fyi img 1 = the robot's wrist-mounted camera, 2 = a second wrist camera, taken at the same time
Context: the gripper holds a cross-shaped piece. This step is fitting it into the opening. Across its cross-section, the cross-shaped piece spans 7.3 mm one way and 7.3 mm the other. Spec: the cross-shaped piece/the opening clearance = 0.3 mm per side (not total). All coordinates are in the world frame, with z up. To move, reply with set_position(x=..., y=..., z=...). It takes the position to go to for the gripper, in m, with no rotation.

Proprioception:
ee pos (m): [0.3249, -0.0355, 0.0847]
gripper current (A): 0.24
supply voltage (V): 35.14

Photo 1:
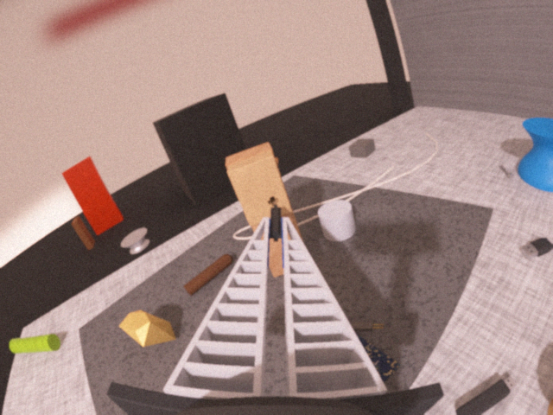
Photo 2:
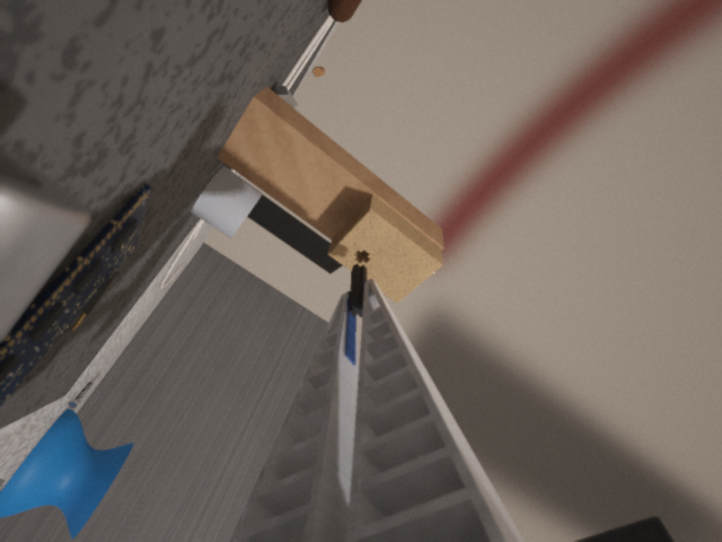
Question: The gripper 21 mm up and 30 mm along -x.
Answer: set_position(x=0.2949, y=-0.0355, z=0.1057)
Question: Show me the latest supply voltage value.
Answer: 35.14 V
